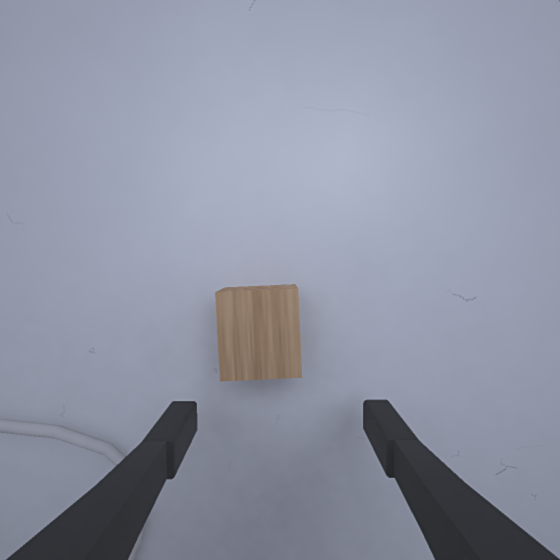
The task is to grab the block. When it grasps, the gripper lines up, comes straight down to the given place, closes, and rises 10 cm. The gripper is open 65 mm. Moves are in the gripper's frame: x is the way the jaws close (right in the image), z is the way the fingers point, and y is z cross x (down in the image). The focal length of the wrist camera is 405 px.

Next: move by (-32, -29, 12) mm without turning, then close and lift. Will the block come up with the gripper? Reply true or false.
false

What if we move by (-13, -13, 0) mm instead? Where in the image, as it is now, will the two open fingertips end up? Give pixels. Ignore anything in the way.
(163, 384) and (329, 383)

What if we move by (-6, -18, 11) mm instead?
(187, 364) and (343, 363)

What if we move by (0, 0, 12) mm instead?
(203, 405) and (356, 404)

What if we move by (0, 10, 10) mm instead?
(202, 432) and (358, 431)

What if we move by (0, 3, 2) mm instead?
(198, 421) and (361, 419)
